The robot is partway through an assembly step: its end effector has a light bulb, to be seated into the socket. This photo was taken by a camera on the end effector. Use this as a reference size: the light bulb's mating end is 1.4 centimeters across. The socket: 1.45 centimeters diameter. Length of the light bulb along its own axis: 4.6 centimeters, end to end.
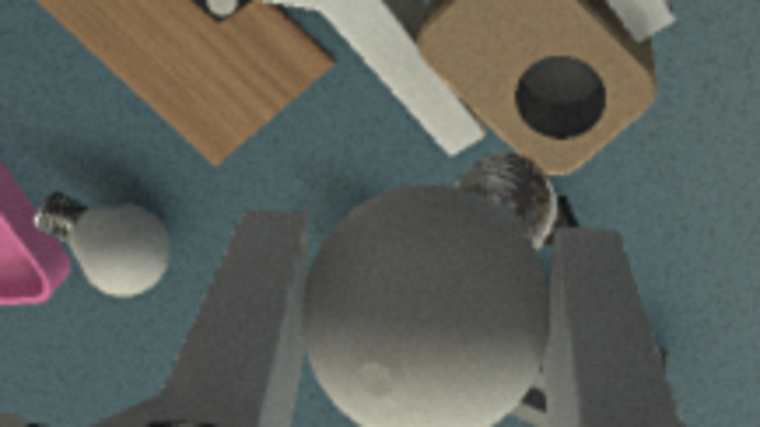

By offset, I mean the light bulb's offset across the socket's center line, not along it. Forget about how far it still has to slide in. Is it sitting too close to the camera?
No
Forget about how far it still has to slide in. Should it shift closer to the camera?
Yes
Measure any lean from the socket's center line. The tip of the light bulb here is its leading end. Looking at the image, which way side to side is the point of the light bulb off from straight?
Right
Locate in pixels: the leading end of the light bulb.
(511, 196)
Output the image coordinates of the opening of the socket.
(560, 97)
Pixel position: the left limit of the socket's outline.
(515, 94)
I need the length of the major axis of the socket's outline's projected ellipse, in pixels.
91
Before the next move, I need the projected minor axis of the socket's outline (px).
83
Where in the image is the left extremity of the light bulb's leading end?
(466, 186)
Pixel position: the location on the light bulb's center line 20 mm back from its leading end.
(460, 265)
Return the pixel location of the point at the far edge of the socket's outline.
(557, 139)
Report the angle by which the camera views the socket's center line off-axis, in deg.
23.5
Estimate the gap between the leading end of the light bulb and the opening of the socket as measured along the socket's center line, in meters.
0.030
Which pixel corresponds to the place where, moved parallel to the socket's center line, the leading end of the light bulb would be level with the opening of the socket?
(520, 108)
